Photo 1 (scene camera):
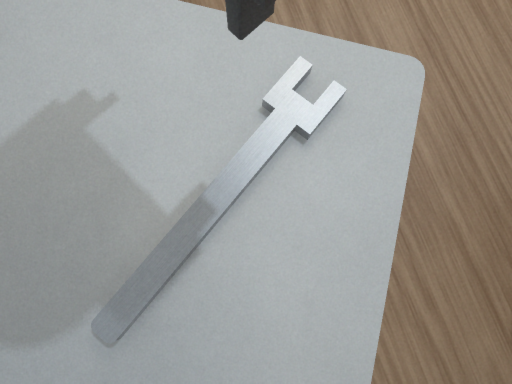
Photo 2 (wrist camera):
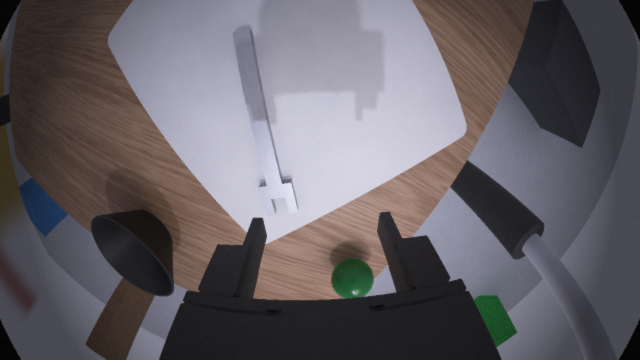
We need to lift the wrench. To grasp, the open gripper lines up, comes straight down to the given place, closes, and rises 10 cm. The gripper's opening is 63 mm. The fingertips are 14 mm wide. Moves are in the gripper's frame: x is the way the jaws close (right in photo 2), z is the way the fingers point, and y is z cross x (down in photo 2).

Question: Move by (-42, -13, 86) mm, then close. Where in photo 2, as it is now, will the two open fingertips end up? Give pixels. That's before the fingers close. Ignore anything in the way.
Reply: (238, 154) and (306, 150)

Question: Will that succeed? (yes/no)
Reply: yes
